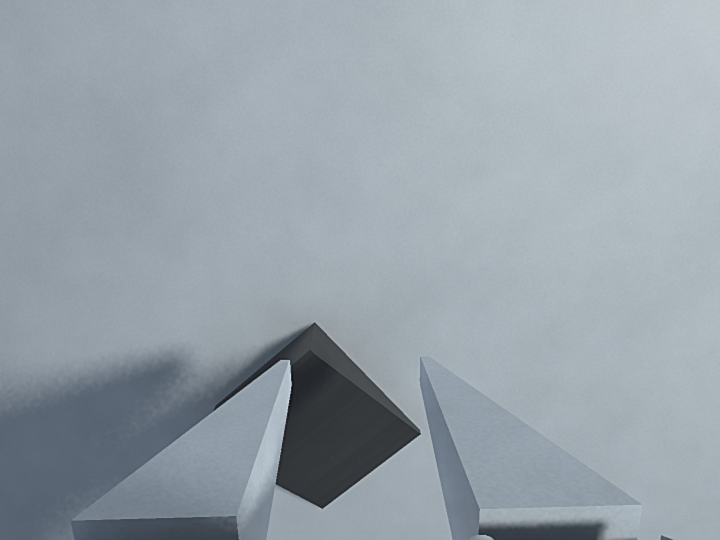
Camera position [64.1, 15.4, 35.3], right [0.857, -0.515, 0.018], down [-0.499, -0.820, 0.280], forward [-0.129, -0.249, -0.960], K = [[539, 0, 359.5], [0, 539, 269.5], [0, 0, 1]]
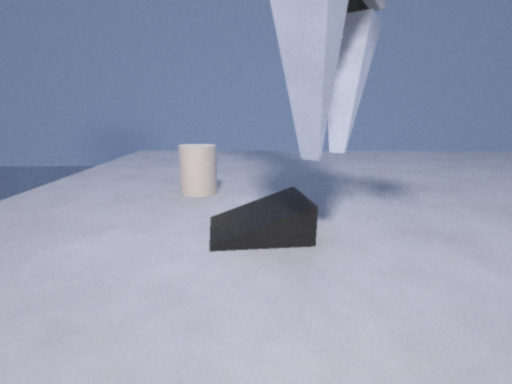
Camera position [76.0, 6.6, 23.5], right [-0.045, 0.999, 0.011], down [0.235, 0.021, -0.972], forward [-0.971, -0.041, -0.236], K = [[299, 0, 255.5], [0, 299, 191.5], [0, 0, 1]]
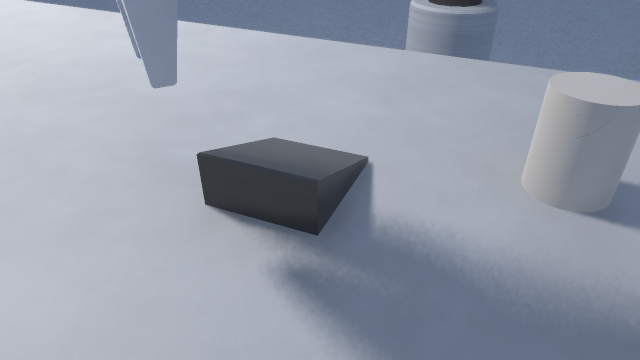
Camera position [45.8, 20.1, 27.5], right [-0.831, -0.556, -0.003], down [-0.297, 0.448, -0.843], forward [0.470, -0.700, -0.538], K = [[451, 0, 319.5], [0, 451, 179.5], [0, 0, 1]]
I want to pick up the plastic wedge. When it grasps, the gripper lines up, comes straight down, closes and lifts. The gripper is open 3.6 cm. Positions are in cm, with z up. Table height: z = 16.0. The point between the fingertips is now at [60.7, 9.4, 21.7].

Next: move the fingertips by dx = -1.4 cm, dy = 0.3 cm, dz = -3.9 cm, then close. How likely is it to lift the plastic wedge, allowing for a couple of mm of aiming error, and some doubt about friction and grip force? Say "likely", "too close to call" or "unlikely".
unlikely

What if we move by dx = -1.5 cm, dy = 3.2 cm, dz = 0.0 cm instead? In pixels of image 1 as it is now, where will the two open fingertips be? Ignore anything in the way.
[178, 306] and [313, 303]

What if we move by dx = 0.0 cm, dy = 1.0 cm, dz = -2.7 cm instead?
[283, 310] and [394, 308]

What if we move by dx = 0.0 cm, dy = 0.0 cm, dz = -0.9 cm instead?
[293, 358] and [416, 355]

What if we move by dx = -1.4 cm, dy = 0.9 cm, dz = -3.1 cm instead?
[251, 328] and [359, 326]

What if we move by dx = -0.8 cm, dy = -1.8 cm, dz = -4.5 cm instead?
[313, 364] and [410, 362]

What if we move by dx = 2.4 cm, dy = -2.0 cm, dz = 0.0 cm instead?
[399, 386] and [526, 383]

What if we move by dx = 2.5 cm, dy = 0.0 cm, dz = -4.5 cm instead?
[363, 279] and [464, 277]
